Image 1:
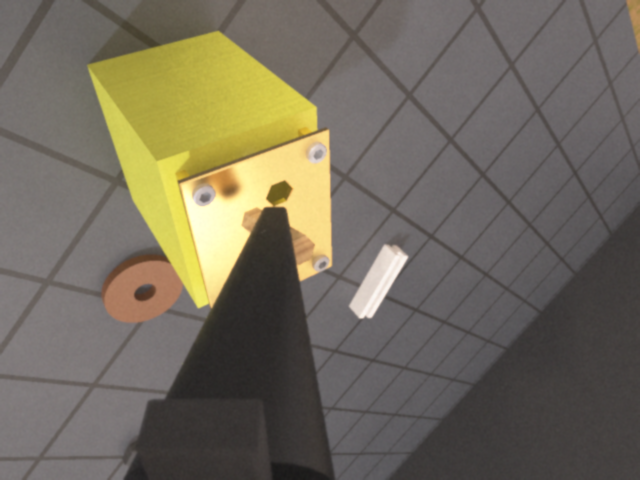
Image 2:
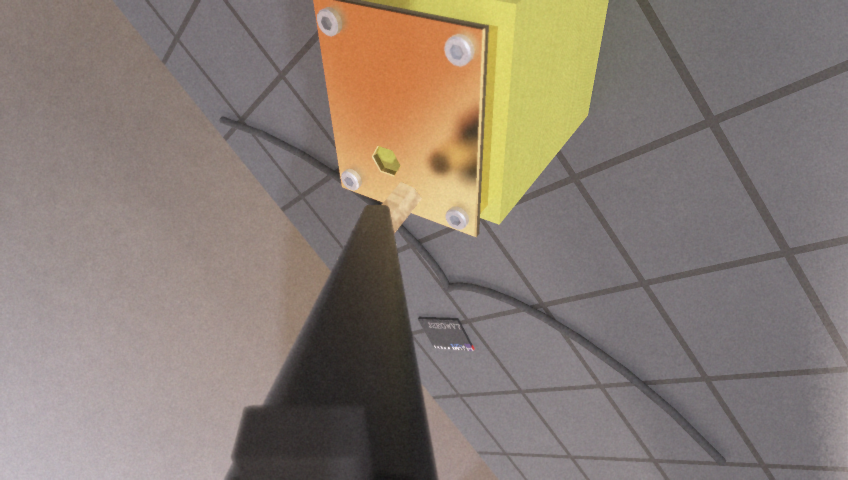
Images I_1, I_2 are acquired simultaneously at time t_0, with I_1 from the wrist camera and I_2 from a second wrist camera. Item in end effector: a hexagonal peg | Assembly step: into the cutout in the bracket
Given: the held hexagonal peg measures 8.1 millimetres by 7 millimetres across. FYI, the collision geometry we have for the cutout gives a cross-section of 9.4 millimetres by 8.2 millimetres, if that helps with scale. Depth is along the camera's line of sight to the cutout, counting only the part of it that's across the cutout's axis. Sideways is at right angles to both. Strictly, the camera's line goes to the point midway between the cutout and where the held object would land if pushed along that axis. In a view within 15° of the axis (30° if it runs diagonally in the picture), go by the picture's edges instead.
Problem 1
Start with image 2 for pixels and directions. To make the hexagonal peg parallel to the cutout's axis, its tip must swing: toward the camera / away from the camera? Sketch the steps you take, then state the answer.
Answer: Tip at [410, 192]
10 mm back along its center line: [388, 219]
If it were straight, that would be at [388, 212]
The difference has a component of 6.1 px away from the camera
At about 2.42 px/mm, that's 6.1 / 2.42 = 2.5 mm
Its rear end leans asin(2.5 / 10) = 14° that way, so its tip points toward the camera
Answer: Away
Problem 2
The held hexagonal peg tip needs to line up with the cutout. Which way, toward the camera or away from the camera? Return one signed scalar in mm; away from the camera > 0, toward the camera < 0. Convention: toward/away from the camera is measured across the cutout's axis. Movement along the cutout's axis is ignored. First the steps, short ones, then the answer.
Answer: Image 2: tip at [410, 192], cutout at [386, 161]
Image 1: tip at [252, 220], cutout at [279, 193]
Let g be the gap along the axis, d the offset away from image 2's camera, and s the offset downward in image 2
s ≈ 10.5 mm
In image 2 it looks 0.3 mm out along the axis: 0.75 g + 0.66 d - 0.03 s = 0.3
In image 1 it looks -10.8 mm across the axis (right is positive): 0.94 d - 0.35 s = -10.8
Solving: g = 7.5 mm, d = -7.6 mm
Answer: 7.6
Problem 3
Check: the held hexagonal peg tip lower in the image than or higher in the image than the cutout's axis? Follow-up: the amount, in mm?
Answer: Lower, 10.5 mm
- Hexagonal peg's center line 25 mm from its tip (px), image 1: [298, 248]
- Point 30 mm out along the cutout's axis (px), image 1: [333, 250]
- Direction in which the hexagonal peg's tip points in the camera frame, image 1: [-0.56, -0.32, 0.77]
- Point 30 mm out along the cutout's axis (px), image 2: [316, 219]
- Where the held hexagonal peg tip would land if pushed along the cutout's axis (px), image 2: [425, 177]
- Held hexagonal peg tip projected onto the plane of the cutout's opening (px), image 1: [241, 206]
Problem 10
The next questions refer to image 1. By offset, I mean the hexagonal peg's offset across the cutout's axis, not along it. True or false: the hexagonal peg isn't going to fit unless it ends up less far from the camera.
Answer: False
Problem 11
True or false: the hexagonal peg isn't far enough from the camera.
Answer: True
